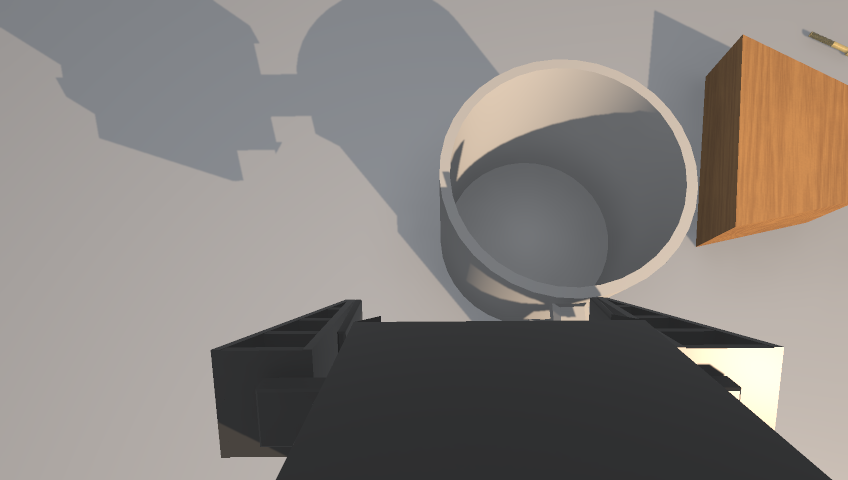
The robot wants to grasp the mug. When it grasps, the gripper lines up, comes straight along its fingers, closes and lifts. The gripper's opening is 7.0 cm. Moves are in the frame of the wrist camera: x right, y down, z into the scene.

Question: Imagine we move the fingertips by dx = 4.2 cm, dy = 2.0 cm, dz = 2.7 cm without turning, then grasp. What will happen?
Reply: It's held firmly, and lifts cleanly.

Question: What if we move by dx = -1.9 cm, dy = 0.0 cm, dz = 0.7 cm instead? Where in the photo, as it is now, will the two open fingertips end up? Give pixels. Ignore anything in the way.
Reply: (308, 317) and (524, 315)

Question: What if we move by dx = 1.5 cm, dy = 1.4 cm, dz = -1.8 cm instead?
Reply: (408, 380) and (663, 379)

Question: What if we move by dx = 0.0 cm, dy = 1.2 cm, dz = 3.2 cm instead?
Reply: (372, 338) and (561, 337)

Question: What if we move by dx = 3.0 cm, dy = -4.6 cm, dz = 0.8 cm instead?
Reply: (455, 177) and (672, 174)

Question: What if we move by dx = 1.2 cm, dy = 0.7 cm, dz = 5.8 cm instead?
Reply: (407, 316) and (573, 315)

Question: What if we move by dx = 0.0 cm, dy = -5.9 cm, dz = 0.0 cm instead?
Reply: (362, 133) and (588, 128)

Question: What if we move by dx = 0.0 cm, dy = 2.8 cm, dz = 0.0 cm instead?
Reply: (362, 408) and (588, 408)

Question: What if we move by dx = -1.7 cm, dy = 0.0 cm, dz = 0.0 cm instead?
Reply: (309, 320) and (534, 319)
